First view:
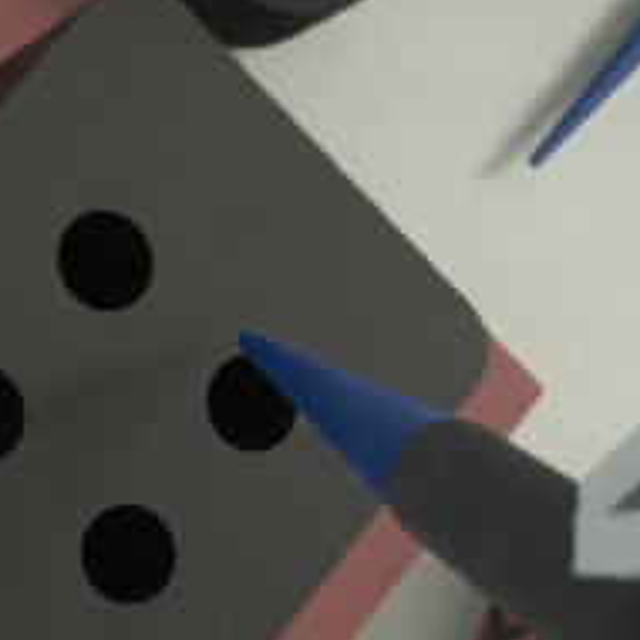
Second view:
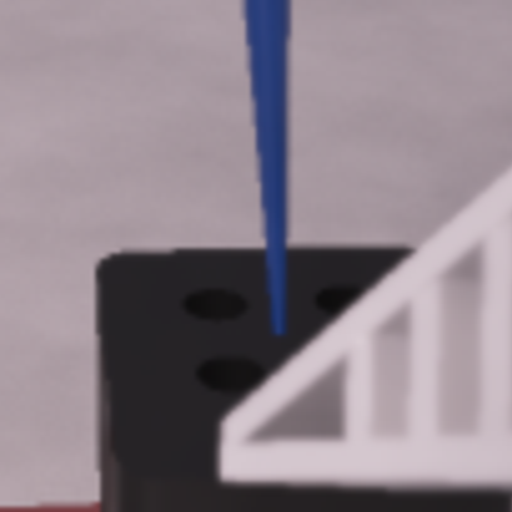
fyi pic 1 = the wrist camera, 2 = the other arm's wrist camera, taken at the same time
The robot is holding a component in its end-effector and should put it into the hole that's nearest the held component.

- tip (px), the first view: (245, 340)
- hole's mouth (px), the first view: (252, 403)
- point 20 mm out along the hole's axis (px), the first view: (363, 379)
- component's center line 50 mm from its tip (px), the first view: (434, 472)
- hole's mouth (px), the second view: (231, 374)
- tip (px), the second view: (279, 333)
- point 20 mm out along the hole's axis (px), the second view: (237, 199)
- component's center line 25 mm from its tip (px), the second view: (270, 87)
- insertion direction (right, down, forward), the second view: [-0.01, 0.80, 0.60]
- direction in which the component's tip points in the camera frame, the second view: [0.05, 0.94, 0.34]
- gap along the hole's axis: 5 mm
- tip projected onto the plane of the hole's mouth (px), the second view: (276, 378)
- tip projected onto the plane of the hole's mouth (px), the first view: (218, 348)

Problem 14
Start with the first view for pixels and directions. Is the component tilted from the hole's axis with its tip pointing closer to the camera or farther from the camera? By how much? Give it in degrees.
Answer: farther, 13.3°

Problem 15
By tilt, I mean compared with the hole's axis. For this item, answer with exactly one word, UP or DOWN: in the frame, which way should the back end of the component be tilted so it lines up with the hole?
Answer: UP

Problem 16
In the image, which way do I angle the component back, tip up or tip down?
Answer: Tip down

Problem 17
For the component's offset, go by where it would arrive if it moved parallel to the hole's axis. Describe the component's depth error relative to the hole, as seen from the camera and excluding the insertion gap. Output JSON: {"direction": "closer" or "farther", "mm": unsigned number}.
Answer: {"direction": "closer", "mm": 2}

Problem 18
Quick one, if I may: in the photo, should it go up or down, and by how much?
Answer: Down, 5 mm

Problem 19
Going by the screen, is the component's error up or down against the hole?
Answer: The error is up on the screen.

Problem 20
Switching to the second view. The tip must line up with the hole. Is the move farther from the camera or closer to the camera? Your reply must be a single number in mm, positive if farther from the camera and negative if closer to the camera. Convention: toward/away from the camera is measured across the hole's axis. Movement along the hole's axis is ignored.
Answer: 0

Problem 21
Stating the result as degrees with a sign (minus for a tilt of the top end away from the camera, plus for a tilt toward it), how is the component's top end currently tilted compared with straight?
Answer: -16.8°

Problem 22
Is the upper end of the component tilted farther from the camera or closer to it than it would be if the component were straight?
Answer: farther
